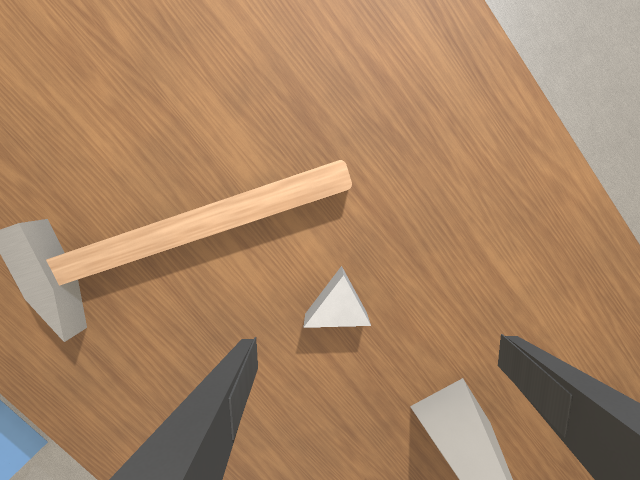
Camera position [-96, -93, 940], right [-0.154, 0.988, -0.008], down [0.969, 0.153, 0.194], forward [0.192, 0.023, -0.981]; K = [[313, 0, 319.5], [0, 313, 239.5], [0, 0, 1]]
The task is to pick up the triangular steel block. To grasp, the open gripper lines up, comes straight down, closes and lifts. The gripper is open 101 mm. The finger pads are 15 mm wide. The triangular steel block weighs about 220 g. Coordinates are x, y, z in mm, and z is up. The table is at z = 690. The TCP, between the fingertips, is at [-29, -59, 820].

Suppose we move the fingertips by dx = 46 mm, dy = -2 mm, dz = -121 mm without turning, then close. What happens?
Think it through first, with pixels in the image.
Open fingertips: [278, 322] and [400, 320]
Their height above the table: 9 mm
Way in: clear.
The fingers overlap it by 17 mm from their tips.
Width at the pads: 51 mm
Once gripped, the pads press on it head-on.
Weight: about 220 g
Center of mass: [338, 303], 14 mm horizontally from the middle of where it's gripped
The pads can hold that.
Answer: It's held firmly, and lifts cleanly.

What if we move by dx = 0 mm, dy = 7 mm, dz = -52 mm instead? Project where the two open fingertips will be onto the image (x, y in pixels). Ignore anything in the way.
[287, 305] and [460, 303]

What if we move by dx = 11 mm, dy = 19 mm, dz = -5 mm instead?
[299, 375] and [528, 373]

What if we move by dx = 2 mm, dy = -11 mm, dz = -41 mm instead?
[252, 311] and [437, 309]

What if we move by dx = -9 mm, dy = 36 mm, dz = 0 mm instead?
[345, 345] and [589, 342]

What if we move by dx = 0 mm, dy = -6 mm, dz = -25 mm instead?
[255, 323] and [458, 320]

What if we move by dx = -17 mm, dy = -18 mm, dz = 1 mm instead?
[217, 308] and [467, 305]

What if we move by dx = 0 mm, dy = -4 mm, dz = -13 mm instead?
[254, 336] and [474, 333]

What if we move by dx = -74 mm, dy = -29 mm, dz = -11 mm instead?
[212, 163] and [461, 159]
